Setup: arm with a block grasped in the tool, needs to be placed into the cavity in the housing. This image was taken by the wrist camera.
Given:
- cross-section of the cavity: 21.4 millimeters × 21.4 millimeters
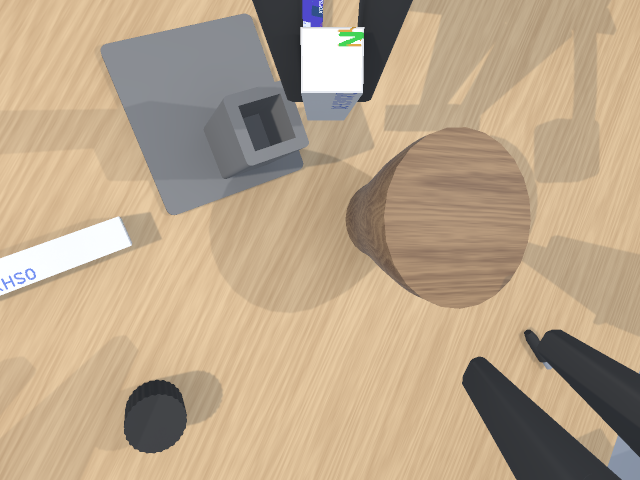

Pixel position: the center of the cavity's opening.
[267, 122]
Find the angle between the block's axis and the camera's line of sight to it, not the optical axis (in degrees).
7°
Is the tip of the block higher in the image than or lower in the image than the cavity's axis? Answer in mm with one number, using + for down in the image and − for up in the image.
-8
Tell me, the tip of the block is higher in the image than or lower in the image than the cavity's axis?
Higher
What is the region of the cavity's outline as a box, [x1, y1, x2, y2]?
[238, 93, 295, 151]
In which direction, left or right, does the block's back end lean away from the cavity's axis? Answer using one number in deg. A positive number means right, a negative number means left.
-22
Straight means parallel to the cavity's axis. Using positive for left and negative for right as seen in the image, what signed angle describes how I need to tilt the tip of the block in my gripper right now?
22°
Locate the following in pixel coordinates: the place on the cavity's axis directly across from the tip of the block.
[276, 115]
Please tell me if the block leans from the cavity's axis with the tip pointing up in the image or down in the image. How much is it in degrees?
Up, 8°
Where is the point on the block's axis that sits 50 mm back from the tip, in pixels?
[328, 82]
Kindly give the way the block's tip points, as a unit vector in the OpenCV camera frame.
[0.00, -0.18, 0.98]
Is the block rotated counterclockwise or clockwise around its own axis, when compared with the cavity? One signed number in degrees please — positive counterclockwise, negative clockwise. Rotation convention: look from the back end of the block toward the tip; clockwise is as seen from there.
-20
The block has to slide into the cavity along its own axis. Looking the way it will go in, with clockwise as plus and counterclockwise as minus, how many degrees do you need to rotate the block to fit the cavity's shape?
-20°
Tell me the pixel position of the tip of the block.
[325, 101]
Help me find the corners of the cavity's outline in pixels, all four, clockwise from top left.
[238, 105], [280, 93], [295, 137], [255, 151]
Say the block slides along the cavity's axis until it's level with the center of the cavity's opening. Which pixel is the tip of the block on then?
[314, 109]
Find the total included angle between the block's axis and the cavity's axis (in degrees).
23°
